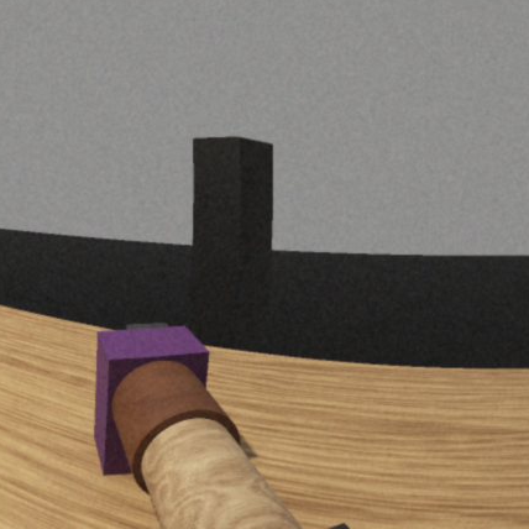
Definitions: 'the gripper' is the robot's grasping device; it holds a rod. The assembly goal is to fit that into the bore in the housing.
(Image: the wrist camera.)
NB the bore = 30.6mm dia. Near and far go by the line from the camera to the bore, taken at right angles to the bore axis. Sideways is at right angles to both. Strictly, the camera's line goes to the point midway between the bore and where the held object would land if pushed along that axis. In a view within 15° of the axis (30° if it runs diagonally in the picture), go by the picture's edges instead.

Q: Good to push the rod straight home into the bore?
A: Yes. It's lined up and straight, so guide it straight in.
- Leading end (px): (188, 458)
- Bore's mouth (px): (187, 457)
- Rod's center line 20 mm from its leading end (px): (208, 494)
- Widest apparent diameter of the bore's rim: 97 px
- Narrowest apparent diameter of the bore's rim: 69 px
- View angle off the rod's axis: 39 deg
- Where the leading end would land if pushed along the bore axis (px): (187, 457)
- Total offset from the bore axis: 0 mm
